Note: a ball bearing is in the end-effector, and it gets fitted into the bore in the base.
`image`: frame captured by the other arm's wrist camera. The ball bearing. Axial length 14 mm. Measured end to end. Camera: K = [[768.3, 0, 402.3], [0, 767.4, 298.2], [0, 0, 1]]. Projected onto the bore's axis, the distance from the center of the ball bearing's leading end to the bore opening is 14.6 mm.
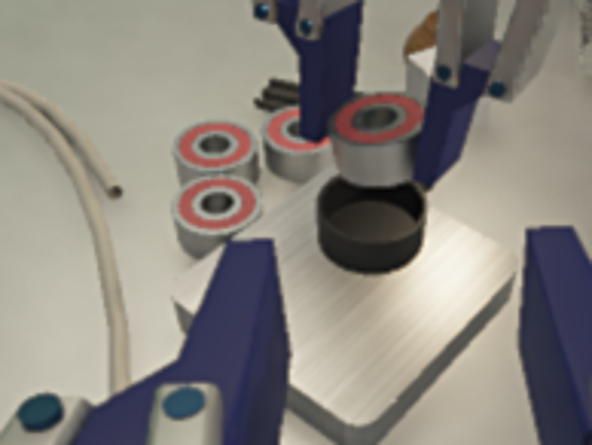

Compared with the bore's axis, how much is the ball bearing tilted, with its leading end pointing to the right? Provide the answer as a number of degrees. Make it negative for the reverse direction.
+10.7
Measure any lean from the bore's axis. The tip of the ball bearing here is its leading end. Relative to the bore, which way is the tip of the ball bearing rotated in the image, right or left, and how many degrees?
Right, 10.7 degrees
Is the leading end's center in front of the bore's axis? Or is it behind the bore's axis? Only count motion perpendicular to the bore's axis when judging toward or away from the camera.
behind
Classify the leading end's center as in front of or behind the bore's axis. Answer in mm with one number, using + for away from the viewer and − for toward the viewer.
+6
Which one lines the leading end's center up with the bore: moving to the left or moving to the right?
left
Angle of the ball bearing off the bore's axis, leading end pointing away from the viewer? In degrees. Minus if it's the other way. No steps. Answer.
-4.4
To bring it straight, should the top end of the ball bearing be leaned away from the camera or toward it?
Lean it 4.4 degrees toward the camera.
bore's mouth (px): [372, 203]
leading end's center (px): [385, 156]
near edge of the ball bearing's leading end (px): [383, 186]
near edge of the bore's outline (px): [370, 238]
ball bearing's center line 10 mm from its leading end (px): [380, 128]
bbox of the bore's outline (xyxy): [322, 170, 422, 238]
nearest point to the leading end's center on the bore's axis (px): [373, 168]
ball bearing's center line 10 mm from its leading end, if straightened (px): [386, 130]
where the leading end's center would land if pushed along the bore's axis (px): [383, 190]
